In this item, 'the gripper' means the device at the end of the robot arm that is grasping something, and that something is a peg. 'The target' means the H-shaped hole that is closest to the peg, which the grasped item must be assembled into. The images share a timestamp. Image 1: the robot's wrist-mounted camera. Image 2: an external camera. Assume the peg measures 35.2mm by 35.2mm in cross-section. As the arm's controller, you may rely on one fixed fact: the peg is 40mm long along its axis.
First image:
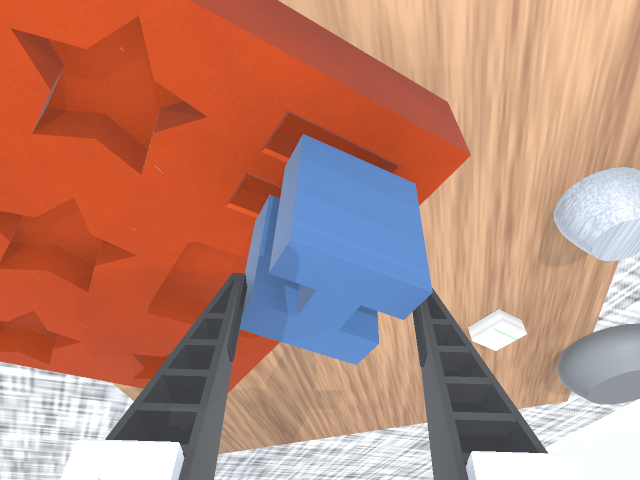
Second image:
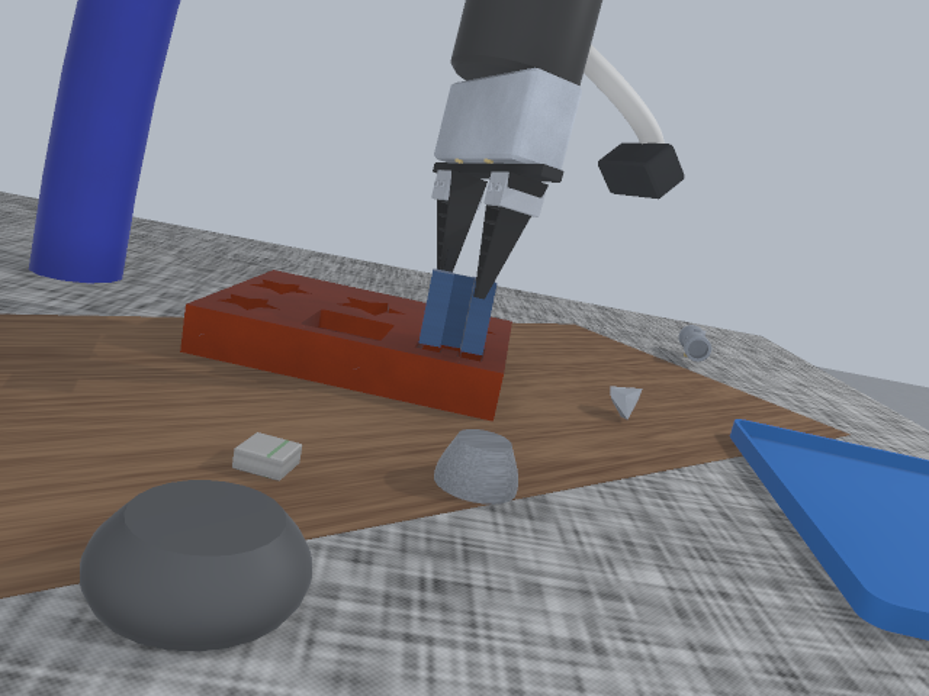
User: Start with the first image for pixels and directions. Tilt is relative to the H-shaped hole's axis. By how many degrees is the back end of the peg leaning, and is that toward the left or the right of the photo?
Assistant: 6°, toward the left.

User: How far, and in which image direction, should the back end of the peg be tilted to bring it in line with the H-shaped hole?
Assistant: 6° to the right

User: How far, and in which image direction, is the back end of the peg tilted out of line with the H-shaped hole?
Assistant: 6° to the left

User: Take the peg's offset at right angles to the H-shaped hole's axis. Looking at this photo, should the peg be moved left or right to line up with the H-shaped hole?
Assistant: It should be moved left.

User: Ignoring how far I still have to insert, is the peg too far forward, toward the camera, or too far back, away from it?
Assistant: It's too far back.

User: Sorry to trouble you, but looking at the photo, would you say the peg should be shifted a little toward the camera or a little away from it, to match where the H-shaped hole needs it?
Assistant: toward

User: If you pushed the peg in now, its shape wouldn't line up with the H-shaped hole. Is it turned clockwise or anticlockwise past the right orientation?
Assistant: It's turned anticlockwise past it.

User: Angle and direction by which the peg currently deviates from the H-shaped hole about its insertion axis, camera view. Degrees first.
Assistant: 6° counterclockwise

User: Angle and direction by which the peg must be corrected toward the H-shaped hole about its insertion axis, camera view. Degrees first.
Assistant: 6° clockwise

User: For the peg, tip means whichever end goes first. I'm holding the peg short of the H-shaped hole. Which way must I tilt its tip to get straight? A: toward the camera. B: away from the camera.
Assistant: A

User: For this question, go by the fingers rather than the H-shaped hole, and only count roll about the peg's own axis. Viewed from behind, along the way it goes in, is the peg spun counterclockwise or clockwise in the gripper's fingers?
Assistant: clockwise

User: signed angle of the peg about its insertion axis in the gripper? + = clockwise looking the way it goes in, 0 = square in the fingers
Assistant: +26°
